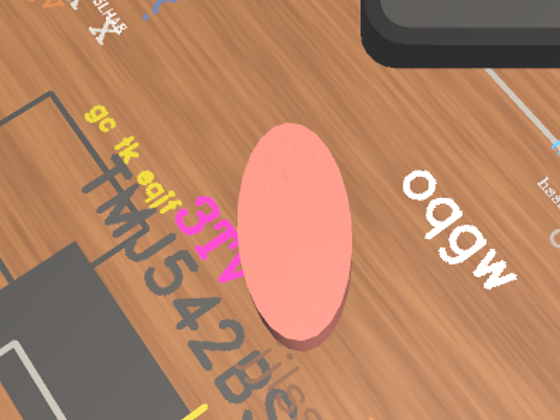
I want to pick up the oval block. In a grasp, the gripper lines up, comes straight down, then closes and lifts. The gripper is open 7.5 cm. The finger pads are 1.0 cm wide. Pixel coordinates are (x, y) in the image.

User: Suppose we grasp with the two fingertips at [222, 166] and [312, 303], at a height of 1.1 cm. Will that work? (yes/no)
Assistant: no
